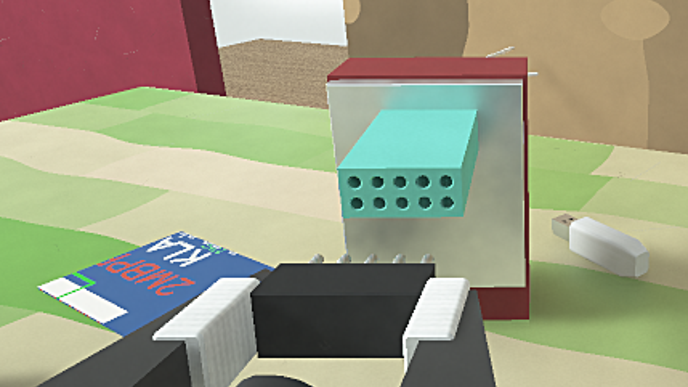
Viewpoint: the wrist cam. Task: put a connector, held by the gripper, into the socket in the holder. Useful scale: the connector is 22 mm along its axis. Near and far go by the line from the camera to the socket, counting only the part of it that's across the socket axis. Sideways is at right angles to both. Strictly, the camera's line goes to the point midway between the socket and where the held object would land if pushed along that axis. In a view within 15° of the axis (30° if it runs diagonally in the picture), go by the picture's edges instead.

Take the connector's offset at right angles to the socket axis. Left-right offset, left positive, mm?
-1.6 mm
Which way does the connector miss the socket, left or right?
right
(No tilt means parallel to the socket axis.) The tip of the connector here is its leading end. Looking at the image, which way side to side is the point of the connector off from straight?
Right
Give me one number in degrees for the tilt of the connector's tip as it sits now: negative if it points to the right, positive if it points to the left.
-4°
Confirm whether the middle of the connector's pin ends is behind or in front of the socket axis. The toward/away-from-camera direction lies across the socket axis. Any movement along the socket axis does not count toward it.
Behind
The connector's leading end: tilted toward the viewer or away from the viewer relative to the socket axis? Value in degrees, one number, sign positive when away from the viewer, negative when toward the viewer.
6
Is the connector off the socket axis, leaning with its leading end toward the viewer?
No
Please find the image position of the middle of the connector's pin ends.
(374, 271)
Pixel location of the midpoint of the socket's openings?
(401, 193)
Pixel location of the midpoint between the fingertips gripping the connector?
(346, 310)
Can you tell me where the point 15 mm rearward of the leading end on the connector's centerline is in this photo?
(351, 306)
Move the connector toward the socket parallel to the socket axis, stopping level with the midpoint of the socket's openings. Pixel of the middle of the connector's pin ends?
(402, 208)
